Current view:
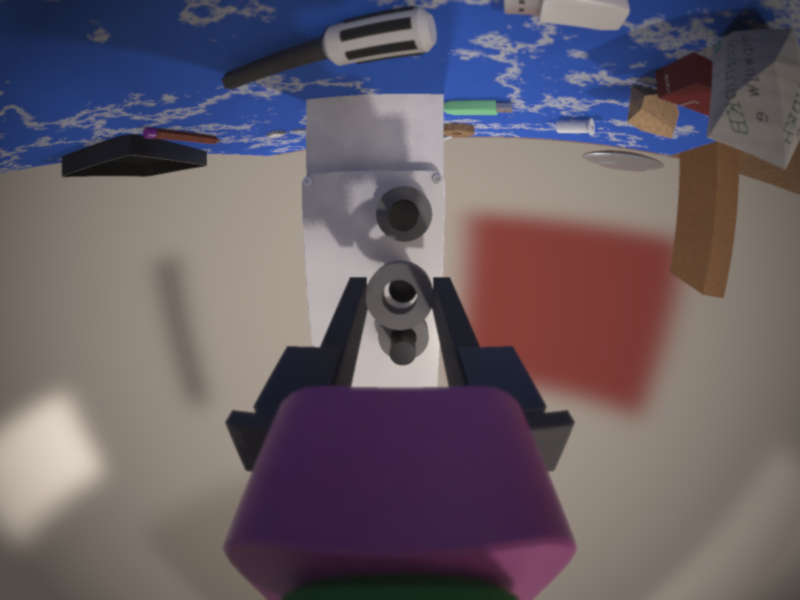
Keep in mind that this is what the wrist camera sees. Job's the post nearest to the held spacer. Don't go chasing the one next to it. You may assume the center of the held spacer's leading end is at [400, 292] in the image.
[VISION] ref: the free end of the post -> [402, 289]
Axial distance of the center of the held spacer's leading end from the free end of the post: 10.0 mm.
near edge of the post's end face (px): [404, 275]
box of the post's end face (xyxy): [388, 275, 417, 303]
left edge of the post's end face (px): [388, 288]
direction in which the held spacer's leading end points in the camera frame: [0.06, -0.24, 0.97]
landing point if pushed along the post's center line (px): [401, 287]
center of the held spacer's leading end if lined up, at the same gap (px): [402, 294]
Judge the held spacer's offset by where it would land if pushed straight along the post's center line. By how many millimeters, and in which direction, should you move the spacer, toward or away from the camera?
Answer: 1 mm away from the camera
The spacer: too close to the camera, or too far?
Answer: Too close
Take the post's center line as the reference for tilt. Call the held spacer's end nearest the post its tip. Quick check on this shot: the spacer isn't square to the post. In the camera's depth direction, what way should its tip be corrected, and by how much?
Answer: Toward the camera, 4°
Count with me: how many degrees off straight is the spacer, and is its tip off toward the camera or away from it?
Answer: 4 degrees, away from the camera.
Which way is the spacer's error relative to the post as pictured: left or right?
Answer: Left
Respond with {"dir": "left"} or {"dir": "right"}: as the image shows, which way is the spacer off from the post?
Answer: {"dir": "left"}
